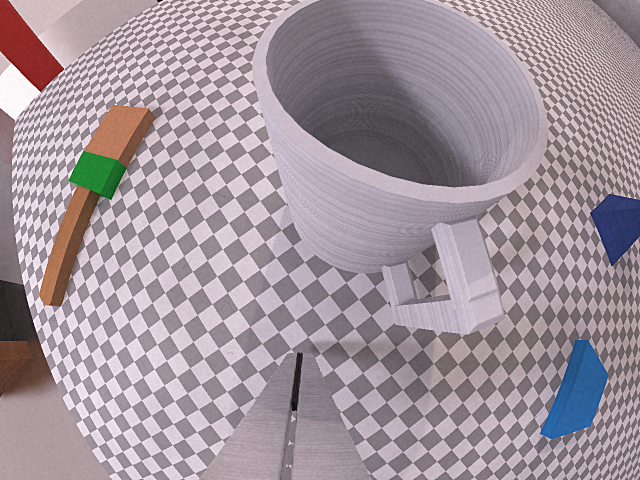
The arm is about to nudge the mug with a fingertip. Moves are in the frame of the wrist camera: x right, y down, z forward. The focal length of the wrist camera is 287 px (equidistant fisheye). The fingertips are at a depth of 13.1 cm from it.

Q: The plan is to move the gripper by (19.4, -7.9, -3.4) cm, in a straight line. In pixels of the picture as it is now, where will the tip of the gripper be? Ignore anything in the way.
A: (630, 202)

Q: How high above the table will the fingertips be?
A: 6.4 cm

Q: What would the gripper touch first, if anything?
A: The mug

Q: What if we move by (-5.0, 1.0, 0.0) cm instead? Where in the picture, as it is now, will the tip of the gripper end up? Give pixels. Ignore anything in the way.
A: (206, 367)
